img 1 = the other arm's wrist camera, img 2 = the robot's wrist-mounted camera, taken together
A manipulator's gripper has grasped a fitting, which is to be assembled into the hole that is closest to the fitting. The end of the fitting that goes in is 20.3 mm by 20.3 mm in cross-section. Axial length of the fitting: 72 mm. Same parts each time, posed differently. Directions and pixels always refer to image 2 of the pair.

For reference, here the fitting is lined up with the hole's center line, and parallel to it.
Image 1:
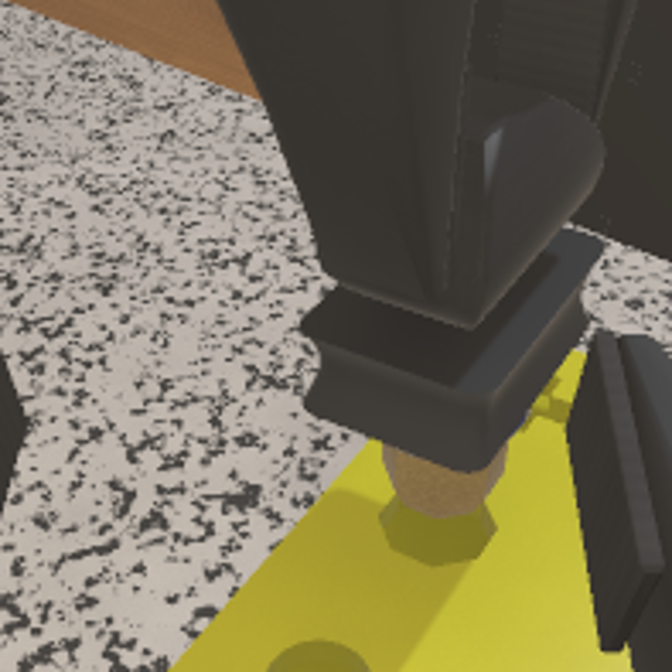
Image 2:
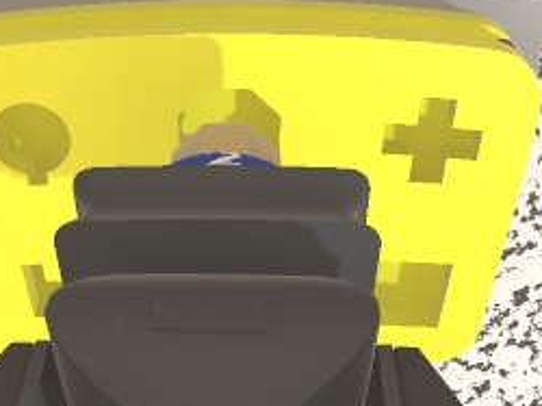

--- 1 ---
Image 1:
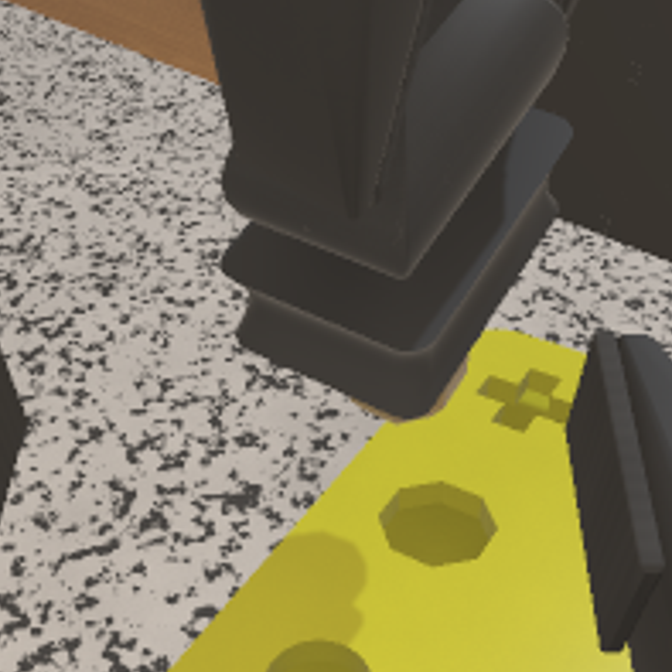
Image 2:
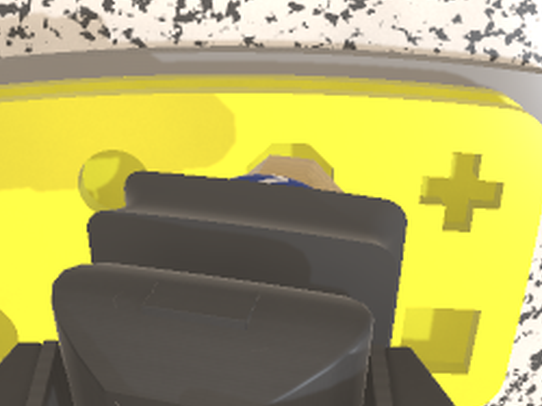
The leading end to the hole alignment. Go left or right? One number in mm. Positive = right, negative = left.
-1
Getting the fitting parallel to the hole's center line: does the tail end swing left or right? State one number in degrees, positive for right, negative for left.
15
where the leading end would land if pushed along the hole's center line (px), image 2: (291, 149)

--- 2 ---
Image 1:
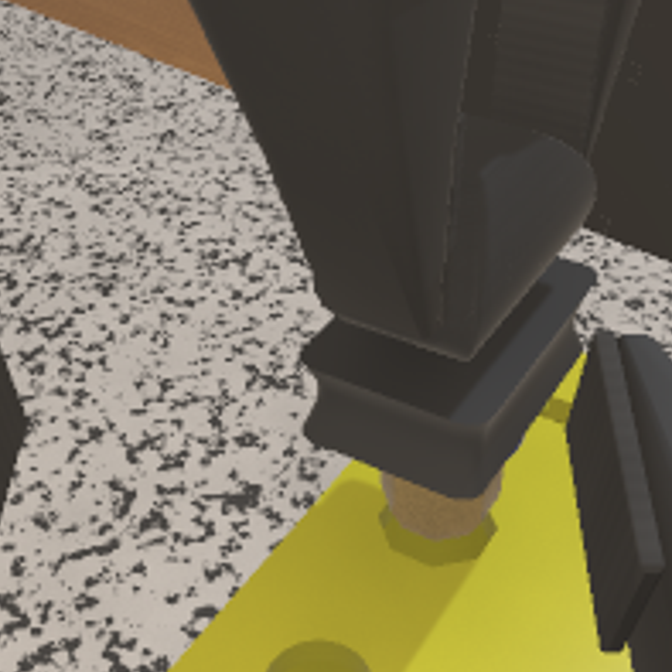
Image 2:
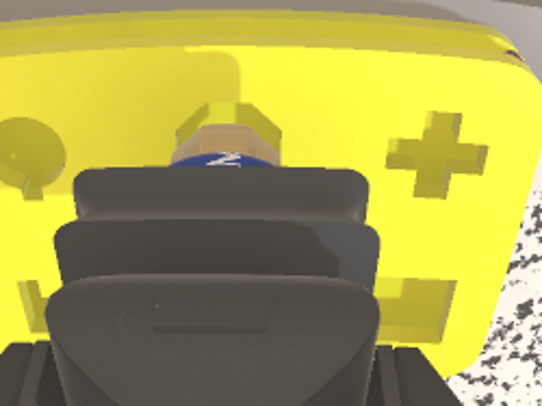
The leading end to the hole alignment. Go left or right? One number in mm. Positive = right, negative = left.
0
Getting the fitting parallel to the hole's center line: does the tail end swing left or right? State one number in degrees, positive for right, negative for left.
0
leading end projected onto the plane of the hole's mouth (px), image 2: (227, 148)

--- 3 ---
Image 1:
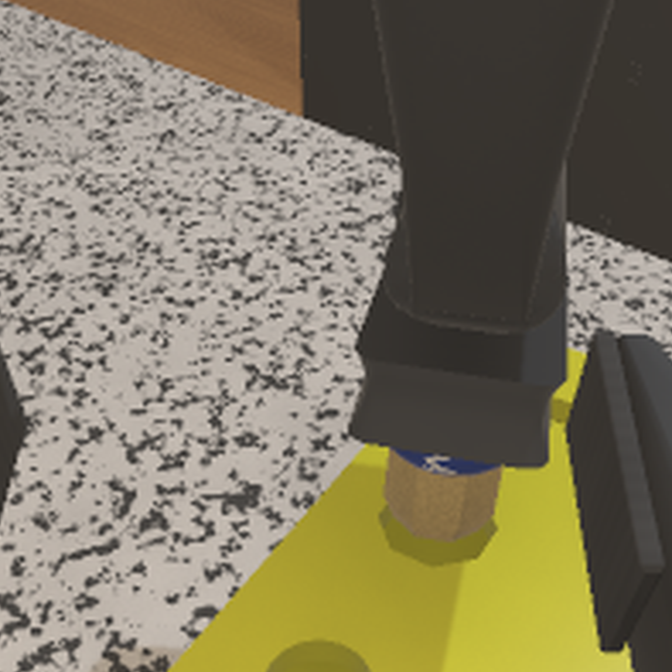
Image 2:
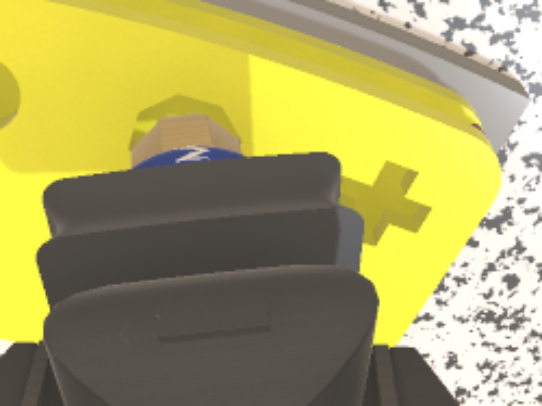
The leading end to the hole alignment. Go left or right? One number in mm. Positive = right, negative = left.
0
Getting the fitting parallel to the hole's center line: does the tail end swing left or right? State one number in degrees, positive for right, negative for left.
-9
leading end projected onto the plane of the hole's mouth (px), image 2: (185, 143)

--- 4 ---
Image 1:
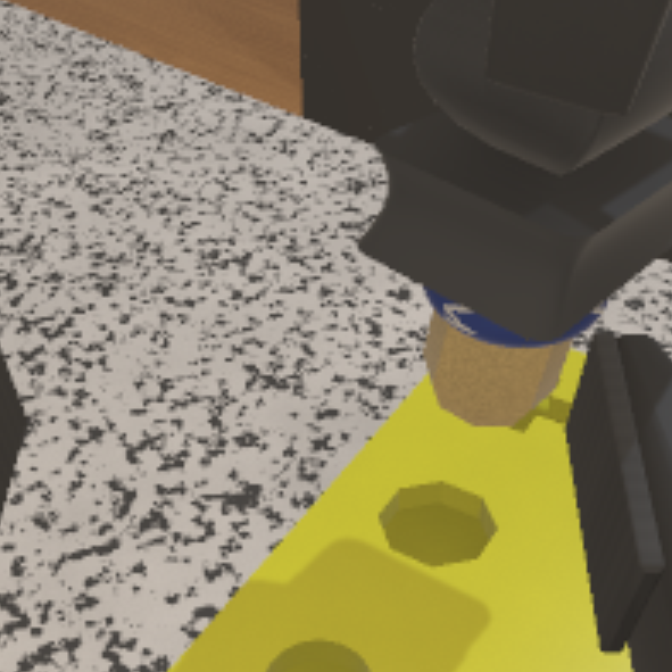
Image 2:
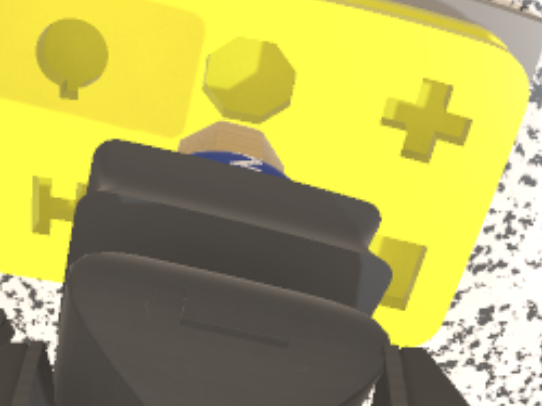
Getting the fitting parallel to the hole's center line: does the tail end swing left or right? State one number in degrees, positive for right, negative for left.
-7
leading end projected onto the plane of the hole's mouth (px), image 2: (244, 102)
